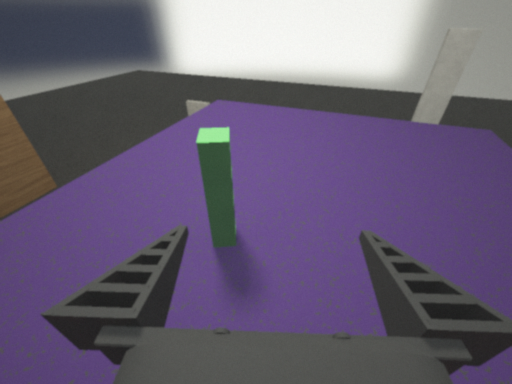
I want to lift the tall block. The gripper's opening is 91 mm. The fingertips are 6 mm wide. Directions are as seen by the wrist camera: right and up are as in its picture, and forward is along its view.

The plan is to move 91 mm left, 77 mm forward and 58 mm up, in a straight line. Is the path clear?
No.

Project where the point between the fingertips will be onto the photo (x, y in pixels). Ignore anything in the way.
(161, 149)

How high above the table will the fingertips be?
111 mm

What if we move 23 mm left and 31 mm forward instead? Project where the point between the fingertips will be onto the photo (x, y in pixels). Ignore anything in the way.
(235, 223)

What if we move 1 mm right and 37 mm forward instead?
(270, 222)
